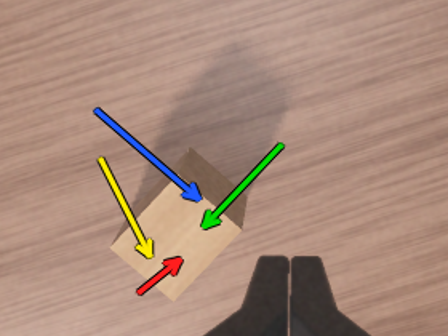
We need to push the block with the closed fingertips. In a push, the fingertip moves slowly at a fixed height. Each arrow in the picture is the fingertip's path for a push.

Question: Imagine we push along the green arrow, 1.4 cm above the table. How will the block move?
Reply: It slides, and turns clockwise by about 20° (seen from above).
